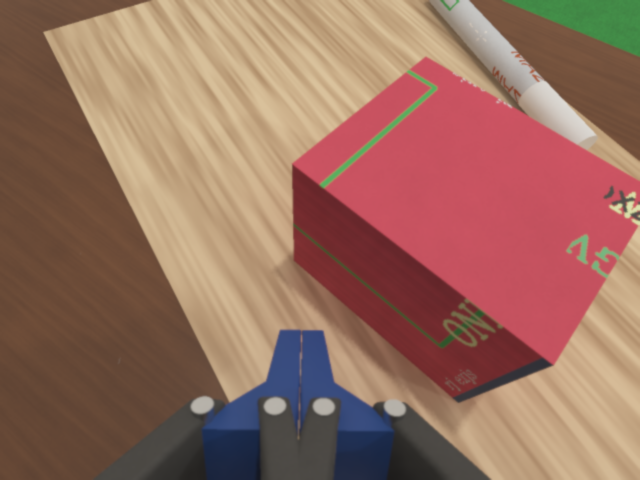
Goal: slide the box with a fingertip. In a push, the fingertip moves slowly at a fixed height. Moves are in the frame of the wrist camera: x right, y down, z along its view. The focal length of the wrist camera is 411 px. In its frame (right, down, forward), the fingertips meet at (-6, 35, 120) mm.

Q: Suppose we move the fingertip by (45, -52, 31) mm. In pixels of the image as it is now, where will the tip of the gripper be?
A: (426, 193)

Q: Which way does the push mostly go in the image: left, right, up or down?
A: up

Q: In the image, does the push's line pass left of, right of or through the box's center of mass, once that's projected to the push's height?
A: Left of it

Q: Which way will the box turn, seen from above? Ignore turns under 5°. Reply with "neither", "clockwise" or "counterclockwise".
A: clockwise

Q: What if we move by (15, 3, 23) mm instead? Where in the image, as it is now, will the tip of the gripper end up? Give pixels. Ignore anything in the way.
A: (347, 349)

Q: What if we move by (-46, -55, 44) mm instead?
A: (190, 188)
